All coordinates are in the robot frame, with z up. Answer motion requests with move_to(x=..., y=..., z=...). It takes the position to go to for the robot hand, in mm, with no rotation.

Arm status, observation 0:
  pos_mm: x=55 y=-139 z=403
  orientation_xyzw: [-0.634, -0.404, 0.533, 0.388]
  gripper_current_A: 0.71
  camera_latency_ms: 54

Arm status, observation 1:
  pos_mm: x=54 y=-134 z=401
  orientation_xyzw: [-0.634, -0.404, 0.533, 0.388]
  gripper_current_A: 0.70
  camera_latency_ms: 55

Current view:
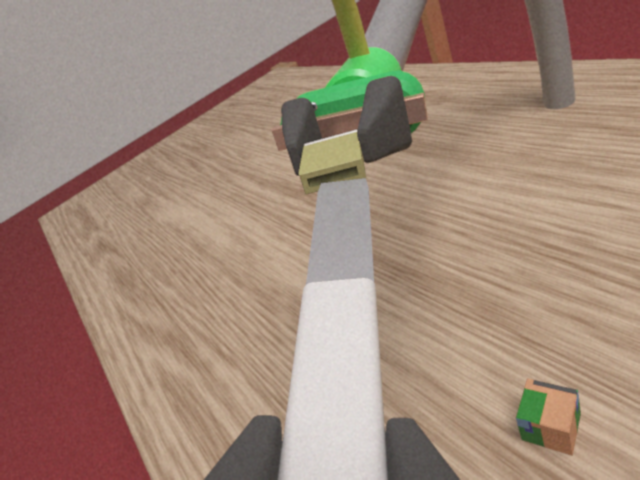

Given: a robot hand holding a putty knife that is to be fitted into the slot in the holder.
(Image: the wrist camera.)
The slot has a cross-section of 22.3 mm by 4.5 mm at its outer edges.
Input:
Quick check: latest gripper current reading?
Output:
0.70 A

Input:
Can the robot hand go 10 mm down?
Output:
move_to(x=54, y=-134, z=391)

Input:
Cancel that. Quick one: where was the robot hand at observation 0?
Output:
x=55 y=-139 z=403
